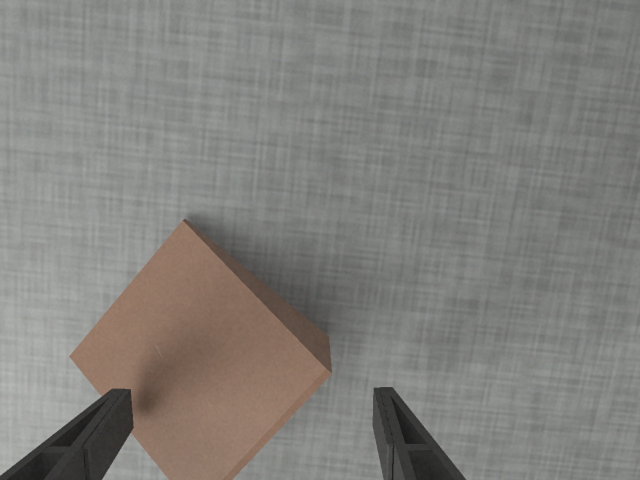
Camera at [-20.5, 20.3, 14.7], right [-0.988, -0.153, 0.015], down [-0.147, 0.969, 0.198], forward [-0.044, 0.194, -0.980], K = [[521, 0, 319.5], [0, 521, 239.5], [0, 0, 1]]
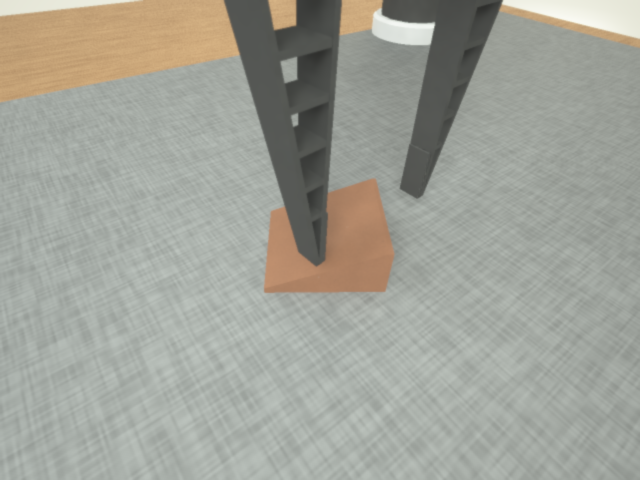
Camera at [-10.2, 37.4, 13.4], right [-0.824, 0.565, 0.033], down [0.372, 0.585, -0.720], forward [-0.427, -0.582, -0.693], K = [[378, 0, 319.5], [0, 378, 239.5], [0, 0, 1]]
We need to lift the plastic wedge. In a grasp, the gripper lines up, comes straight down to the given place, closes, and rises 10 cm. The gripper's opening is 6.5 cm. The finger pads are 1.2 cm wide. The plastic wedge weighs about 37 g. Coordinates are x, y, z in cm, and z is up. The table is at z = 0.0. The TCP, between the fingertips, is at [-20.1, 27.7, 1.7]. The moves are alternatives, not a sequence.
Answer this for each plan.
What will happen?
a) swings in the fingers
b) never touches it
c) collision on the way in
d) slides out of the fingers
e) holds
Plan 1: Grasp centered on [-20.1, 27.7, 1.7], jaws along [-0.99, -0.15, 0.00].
d
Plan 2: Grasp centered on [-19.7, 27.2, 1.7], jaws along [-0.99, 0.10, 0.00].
d
